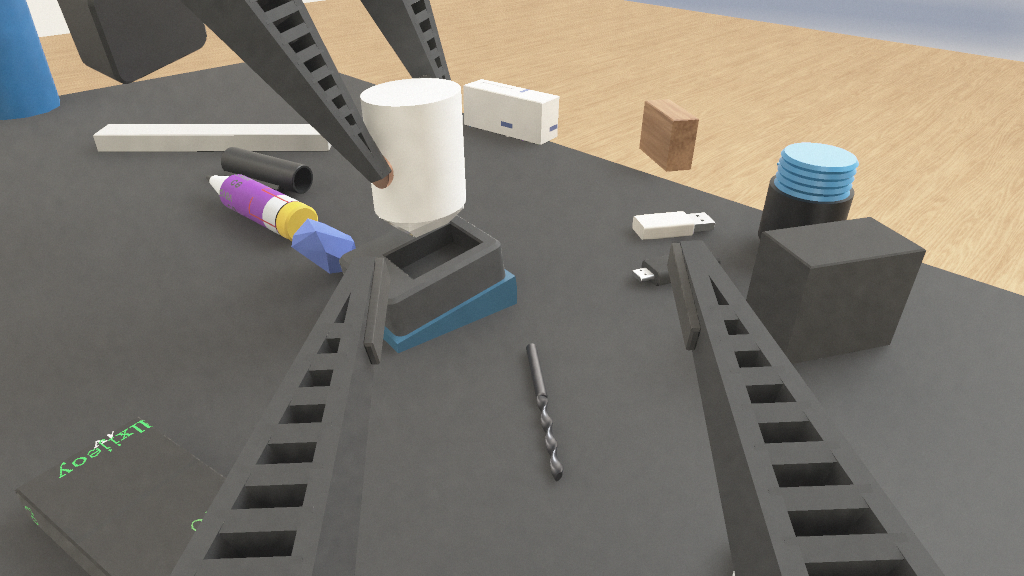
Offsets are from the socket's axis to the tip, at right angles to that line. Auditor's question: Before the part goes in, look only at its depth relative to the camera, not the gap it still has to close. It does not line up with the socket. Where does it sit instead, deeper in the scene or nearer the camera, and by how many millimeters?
Deeper in the scene, 3.9 mm

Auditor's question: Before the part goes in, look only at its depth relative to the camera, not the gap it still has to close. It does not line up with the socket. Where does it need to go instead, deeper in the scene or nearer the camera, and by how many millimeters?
Nearer the camera, 3.9 mm

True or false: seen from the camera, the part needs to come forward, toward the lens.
True

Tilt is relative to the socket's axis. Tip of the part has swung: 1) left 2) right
1

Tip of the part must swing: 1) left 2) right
2

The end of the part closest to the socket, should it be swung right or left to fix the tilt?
It should be swung right.

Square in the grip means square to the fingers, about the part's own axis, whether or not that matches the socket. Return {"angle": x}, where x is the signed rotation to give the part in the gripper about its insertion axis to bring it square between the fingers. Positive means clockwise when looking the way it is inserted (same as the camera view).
{"angle": -14}

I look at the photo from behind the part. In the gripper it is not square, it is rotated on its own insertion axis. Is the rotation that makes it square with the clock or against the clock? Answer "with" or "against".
against

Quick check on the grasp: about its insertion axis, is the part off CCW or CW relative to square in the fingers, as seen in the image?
CW

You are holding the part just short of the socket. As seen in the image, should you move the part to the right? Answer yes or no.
Yes

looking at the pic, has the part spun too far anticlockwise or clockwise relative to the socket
anticlockwise

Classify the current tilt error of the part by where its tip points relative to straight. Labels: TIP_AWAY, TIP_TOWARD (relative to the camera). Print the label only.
TIP_TOWARD
